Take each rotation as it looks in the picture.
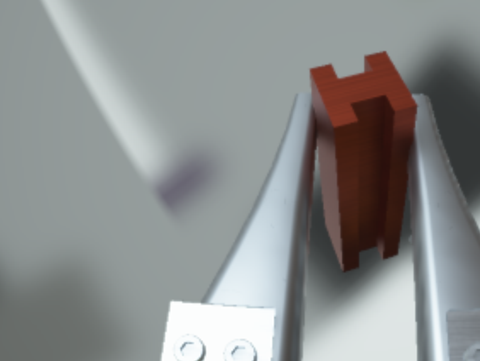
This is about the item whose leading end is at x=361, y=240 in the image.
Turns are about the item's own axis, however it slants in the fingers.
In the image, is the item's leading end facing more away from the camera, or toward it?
Away
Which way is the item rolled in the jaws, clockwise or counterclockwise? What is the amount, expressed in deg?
19.8° counterclockwise
